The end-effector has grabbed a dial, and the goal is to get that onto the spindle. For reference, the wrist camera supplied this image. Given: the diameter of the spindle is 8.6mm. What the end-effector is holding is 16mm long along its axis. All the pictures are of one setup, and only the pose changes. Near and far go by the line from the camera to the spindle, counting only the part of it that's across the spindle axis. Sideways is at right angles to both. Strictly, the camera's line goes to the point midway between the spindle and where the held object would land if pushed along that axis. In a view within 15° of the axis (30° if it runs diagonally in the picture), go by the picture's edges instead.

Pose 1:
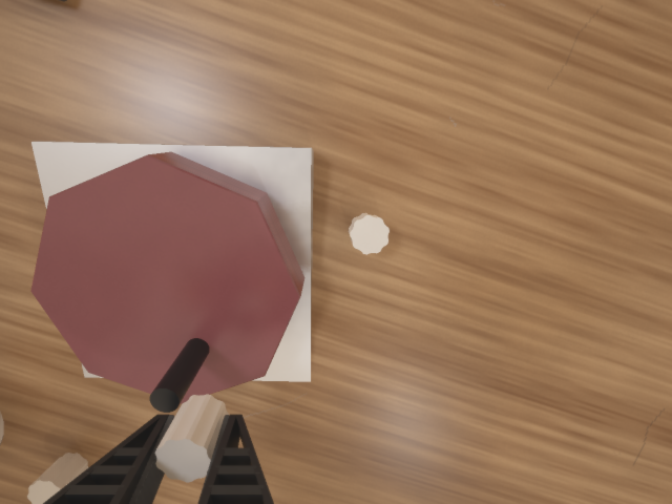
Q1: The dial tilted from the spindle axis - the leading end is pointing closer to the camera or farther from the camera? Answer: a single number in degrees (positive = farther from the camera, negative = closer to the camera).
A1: 0
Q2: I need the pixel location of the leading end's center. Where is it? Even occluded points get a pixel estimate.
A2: (205, 413)
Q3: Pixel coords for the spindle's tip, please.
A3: (164, 400)
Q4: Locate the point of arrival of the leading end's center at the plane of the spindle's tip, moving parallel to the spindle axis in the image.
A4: (205, 412)

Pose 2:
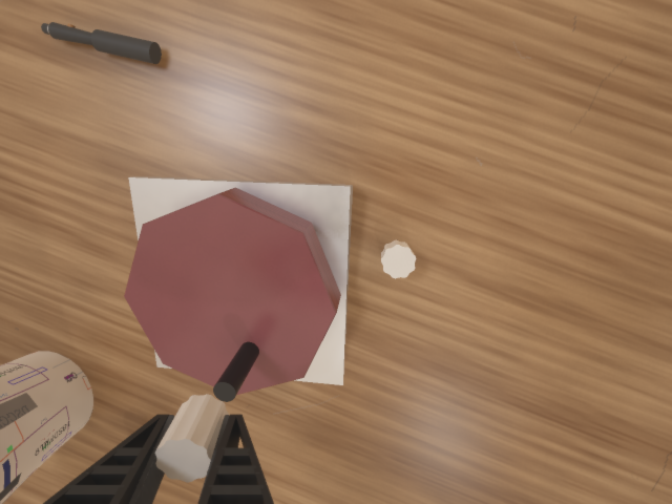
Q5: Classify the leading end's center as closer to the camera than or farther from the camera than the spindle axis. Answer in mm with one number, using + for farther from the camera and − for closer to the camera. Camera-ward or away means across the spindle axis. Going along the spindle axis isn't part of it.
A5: -11.8
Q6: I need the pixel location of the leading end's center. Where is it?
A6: (205, 413)
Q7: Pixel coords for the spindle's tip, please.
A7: (224, 392)
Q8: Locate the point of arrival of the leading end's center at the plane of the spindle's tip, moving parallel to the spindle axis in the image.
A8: (234, 367)

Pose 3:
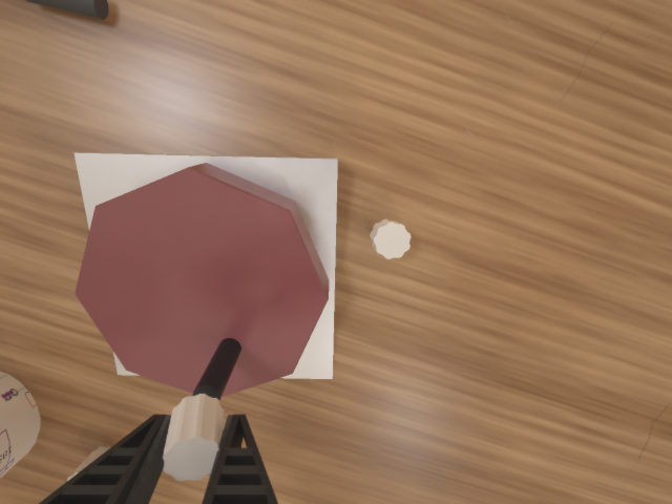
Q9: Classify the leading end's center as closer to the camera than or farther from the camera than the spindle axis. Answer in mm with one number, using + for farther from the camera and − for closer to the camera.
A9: -0.1
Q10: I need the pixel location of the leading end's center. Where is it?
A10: (198, 413)
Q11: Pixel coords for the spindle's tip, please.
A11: (206, 396)
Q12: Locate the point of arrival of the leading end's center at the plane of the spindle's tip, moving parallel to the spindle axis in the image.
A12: (206, 396)
